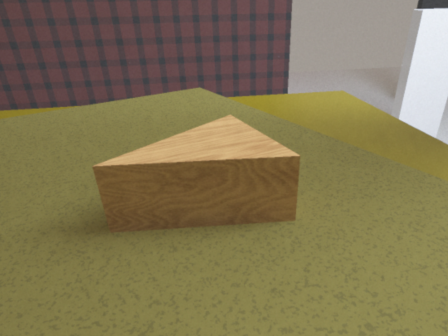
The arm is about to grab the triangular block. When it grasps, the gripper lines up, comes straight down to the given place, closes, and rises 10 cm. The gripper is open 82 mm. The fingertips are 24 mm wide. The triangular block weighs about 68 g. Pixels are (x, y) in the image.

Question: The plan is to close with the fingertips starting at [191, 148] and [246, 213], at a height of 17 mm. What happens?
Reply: It's held firmly, and lifts cleanly.
